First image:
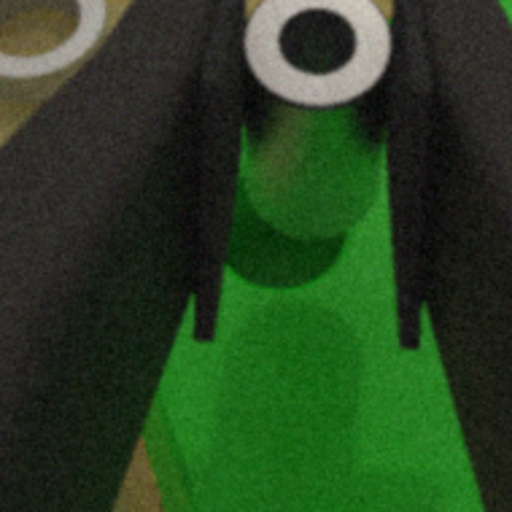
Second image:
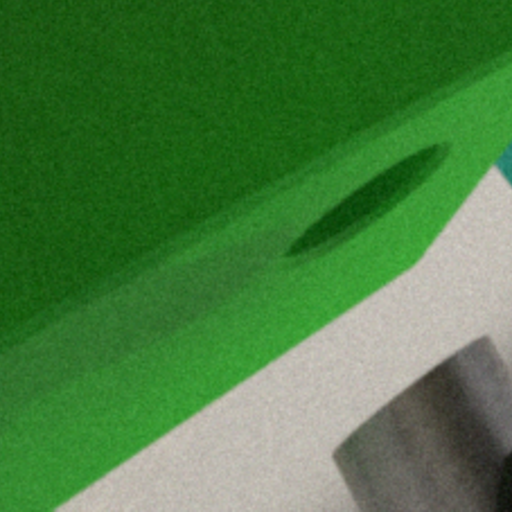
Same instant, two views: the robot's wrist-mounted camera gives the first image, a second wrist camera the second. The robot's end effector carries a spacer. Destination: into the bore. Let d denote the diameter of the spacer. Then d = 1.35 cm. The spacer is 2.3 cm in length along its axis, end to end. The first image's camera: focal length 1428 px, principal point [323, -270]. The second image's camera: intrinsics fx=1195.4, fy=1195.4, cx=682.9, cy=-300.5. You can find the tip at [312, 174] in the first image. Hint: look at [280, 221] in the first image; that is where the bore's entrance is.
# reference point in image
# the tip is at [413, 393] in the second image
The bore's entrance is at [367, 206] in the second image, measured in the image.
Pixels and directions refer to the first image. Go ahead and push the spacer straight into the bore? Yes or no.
No. Tilt the spacer's rear end 2° away from the camera, pivoting on its tip. Shift the spacer 3.2 mm left and 2.5 mm away from the camera. Then slide it straight in.
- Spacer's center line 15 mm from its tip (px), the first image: [315, 91]
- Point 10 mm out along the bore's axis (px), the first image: [280, 170]
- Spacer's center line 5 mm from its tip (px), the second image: [447, 456]
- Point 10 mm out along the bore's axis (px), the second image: [434, 315]
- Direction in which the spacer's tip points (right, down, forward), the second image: [-0.59, -0.71, 0.38]
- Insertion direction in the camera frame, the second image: [-0.61, -0.71, 0.35]
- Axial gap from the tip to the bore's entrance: 13.5 mm
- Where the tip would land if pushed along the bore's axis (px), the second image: [322, 239]
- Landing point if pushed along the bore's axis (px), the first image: [310, 244]
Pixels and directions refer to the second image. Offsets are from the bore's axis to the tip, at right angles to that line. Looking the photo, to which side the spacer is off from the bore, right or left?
Left
